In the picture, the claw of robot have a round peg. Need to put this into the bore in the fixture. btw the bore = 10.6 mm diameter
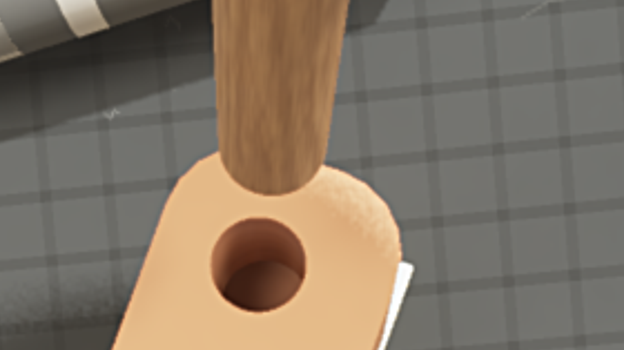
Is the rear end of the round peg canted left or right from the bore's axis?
Right
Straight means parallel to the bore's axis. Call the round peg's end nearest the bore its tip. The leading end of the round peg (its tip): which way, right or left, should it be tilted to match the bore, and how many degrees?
Right, 2°
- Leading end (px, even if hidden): (272, 148)
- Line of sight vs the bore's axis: 12°
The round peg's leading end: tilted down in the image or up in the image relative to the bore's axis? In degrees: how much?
Down, 3°
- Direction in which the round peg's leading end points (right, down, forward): [0.01, 0.10, 1.00]
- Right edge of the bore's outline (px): (306, 264)
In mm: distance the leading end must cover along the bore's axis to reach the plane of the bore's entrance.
Can't tell exactly when looking along the axis: roughly 14 to 35 mm. A look from the side would settle it.
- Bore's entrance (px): (258, 264)
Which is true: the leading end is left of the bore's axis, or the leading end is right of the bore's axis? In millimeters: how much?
Right, 2.2 mm
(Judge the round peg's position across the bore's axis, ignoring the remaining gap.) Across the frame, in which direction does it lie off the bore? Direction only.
right
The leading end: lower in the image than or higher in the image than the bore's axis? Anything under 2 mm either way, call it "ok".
Higher
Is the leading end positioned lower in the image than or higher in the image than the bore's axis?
Higher
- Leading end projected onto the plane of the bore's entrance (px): (278, 210)
